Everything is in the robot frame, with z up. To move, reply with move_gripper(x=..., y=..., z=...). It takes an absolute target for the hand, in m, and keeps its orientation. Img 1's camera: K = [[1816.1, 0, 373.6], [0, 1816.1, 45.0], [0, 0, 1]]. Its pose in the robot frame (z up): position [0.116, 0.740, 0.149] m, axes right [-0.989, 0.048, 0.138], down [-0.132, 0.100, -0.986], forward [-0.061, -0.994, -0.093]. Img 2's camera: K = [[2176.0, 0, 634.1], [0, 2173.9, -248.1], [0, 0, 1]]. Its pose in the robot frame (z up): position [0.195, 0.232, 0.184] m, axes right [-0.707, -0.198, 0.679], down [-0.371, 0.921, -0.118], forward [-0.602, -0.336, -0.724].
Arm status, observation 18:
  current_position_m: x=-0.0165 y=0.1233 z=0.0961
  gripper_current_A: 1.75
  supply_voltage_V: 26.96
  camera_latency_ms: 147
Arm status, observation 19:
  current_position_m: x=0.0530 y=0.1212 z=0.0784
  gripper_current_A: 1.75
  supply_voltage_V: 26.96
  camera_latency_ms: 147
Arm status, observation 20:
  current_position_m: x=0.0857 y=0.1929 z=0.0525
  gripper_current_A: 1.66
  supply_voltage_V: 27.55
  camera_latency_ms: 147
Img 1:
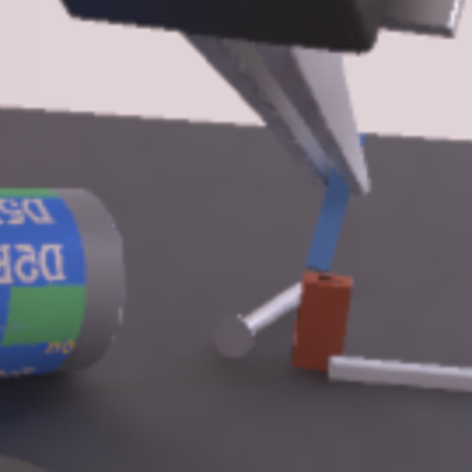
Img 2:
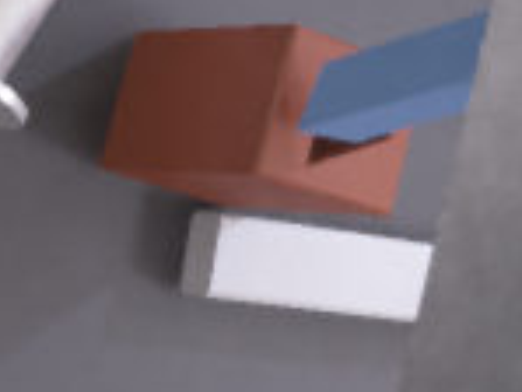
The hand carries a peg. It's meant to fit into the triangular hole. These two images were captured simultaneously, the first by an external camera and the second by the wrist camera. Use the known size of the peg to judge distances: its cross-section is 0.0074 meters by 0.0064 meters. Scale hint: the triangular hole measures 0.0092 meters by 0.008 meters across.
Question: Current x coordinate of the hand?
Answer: 0.0857 m
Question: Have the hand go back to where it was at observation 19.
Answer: move_gripper(x=0.0530, y=0.1212, z=0.0784)
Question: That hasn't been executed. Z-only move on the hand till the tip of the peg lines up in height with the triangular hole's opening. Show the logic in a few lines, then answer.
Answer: Now at x=0.0857 y=0.1929 z=0.0525
Move by x=0.0000 y=0.0000 z=-0.0024
x: 0.0857 + 0.0000 = 0.0857
y: 0.1929 + 0.0000 = 0.1929
z: 0.0525 - 0.0024 = 0.0501
=> move_gripper(x=0.0857, y=0.1929, z=0.0501)
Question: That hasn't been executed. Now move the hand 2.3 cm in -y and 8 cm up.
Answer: move_gripper(x=0.0857, y=0.1699, z=0.1325)
